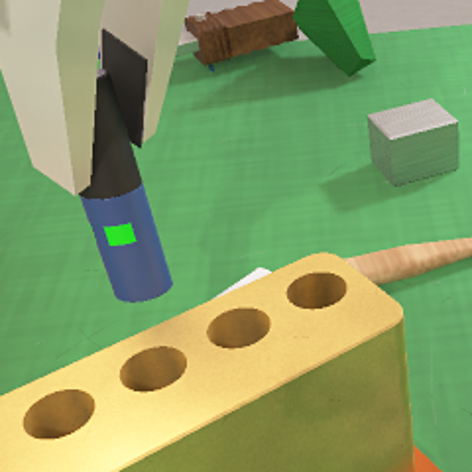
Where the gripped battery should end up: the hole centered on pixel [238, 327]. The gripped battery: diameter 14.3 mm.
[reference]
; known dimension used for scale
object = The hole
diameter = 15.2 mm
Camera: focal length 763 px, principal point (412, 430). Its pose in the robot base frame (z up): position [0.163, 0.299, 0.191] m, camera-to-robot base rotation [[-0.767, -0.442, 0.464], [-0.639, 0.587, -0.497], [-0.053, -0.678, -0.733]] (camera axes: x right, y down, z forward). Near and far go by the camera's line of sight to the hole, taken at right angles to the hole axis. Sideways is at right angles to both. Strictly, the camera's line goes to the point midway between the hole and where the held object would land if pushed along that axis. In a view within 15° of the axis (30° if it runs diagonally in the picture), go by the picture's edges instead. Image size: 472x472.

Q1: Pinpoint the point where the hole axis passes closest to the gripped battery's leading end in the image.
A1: (237, 323)
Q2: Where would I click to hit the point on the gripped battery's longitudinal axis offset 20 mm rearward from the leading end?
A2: (119, 213)
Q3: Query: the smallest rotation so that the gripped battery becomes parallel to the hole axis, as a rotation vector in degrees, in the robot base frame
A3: [-6, -7, 0]
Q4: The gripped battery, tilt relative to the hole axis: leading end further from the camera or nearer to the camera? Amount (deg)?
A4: 9.0 degrees nearer
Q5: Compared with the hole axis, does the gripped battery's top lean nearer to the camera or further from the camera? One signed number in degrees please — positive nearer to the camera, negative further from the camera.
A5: -9.0
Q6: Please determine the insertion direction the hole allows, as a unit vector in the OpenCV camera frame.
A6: [0.05, 0.68, 0.73]
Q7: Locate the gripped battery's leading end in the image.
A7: (144, 289)
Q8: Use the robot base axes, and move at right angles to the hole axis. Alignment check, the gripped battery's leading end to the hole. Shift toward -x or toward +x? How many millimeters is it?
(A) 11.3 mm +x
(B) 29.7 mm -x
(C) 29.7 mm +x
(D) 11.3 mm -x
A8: B
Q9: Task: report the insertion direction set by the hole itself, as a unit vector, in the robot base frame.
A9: [0.00, 0.00, -1.00]
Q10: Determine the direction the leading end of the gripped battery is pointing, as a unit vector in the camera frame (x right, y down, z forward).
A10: [0.08, 0.78, 0.62]
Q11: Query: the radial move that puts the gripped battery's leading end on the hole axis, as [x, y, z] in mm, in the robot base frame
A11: [-29.7, -5.1, 0.0]
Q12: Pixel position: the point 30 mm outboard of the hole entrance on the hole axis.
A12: (207, 215)
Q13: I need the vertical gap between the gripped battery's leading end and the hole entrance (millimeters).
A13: 1.2
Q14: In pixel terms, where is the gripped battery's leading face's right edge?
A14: (172, 282)
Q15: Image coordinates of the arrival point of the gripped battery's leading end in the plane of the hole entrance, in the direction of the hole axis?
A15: (145, 293)
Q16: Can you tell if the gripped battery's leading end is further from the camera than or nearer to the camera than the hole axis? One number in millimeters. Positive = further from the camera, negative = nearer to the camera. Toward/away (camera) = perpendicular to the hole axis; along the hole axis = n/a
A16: 23.8
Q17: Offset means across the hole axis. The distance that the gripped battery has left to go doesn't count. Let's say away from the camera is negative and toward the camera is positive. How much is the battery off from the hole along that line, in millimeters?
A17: -23.8 mm
